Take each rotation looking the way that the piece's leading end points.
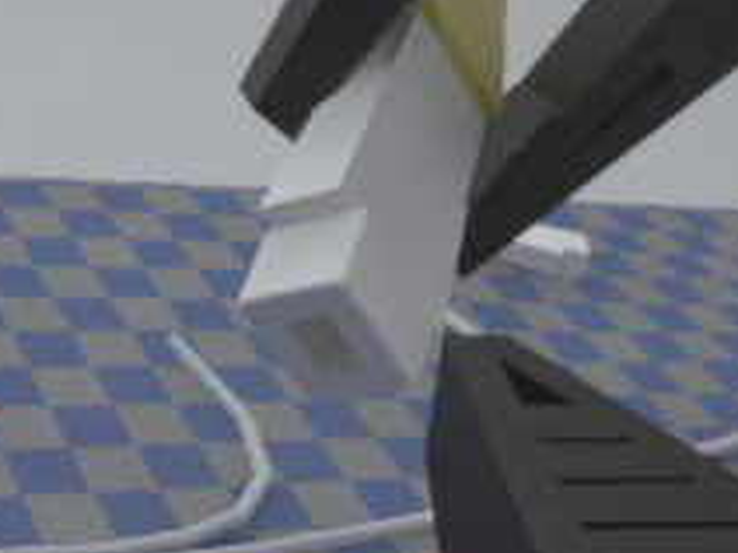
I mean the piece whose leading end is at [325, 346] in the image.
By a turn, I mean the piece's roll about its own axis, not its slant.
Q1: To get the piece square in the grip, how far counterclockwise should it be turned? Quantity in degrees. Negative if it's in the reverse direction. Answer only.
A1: -20
